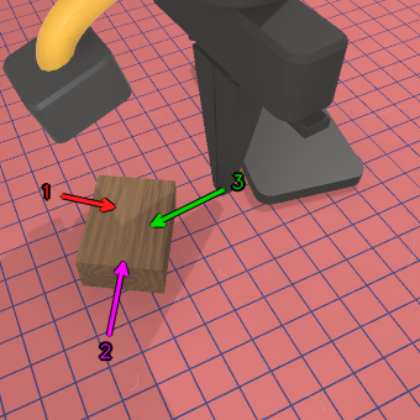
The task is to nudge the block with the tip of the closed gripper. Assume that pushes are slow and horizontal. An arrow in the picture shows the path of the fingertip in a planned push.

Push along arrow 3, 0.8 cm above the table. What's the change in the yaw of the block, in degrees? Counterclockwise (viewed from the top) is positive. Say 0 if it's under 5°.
19
